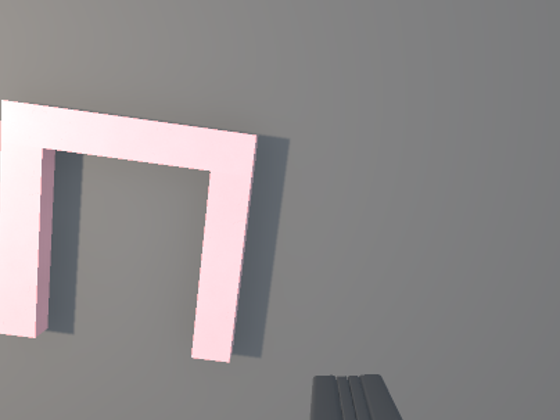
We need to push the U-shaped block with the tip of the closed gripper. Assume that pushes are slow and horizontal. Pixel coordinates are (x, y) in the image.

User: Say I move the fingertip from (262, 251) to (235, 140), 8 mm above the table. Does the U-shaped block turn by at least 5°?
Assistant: Yes

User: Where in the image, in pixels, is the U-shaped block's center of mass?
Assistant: (127, 211)

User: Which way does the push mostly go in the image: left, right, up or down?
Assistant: up
